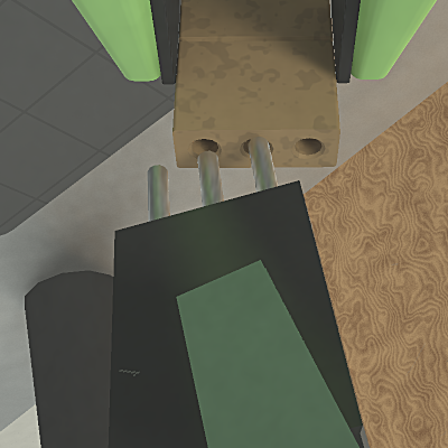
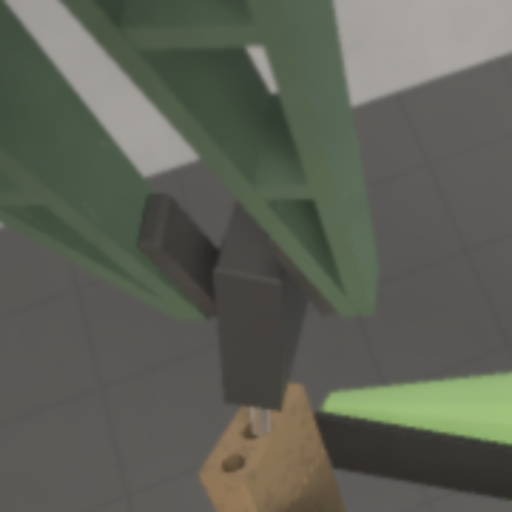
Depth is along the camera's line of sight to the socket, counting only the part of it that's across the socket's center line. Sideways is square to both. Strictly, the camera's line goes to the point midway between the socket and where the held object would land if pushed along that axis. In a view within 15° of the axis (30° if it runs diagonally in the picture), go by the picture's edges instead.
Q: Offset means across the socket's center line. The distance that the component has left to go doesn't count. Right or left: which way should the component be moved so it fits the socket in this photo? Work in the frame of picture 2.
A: left
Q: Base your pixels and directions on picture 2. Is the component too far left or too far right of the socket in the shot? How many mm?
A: Right, 3.3 mm
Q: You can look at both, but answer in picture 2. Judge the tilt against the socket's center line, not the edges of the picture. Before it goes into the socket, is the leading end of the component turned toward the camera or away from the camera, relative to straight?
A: away
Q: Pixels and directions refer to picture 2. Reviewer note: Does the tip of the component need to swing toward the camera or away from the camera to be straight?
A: The tip needs to swing 16° toward the camera.
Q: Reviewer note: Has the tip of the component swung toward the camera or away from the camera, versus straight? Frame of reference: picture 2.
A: The tip has swung 16° away from the camera.
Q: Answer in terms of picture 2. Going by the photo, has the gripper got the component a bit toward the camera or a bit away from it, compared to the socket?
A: A bit away from the camera, 3.4 mm.
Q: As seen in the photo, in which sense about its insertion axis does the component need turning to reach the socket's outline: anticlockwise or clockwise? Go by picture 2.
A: clockwise
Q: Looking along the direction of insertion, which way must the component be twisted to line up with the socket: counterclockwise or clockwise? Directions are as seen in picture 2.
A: clockwise
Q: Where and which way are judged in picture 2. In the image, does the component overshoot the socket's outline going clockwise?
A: No.
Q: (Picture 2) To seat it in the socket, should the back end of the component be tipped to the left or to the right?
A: left
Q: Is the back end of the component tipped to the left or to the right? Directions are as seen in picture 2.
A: right
